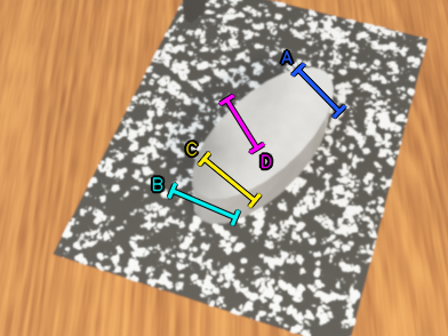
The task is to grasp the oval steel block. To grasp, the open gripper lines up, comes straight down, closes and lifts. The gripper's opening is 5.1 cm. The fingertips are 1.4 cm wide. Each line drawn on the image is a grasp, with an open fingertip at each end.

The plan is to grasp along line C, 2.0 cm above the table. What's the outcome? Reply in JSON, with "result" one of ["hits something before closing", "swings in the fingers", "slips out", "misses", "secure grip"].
{"result": "hits something before closing"}
